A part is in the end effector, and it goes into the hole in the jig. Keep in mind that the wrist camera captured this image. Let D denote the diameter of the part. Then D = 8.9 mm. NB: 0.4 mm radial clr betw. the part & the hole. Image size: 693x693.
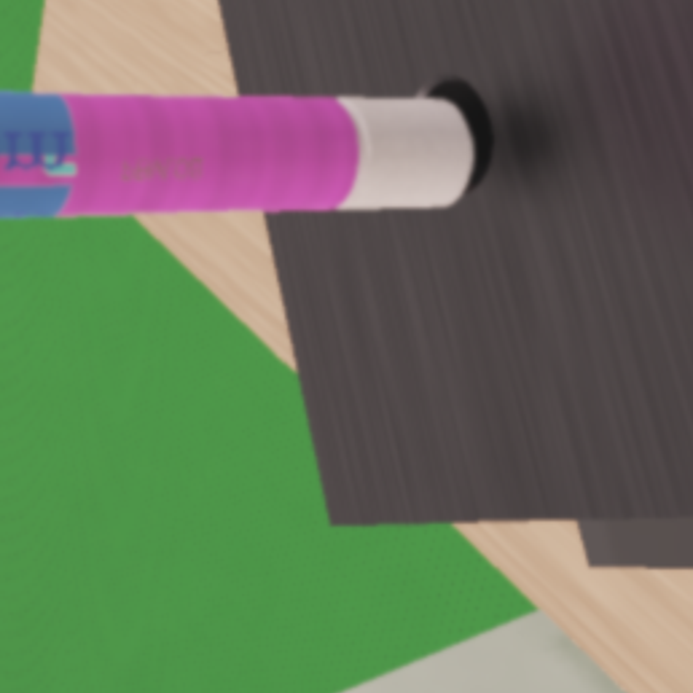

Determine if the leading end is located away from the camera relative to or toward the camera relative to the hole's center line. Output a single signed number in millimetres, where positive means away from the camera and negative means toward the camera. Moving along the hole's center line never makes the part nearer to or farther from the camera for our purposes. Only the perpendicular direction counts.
-3.7

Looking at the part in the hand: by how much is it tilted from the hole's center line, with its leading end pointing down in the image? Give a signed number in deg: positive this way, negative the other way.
6

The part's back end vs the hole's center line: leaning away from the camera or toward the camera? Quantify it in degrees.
Away, 5°

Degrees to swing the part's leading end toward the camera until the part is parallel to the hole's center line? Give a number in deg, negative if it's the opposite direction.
-5
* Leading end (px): [447, 152]
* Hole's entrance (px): [450, 134]
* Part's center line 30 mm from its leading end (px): [123, 153]
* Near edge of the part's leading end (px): [472, 149]
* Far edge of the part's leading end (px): [423, 155]
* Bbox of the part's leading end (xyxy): [423, 112, 472, 193]
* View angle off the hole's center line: 47°
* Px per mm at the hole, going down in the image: 11.4
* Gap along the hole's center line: 4.1 mm
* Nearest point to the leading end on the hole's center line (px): [416, 138]
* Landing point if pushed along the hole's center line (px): [482, 147]
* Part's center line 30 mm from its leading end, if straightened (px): [143, 193]
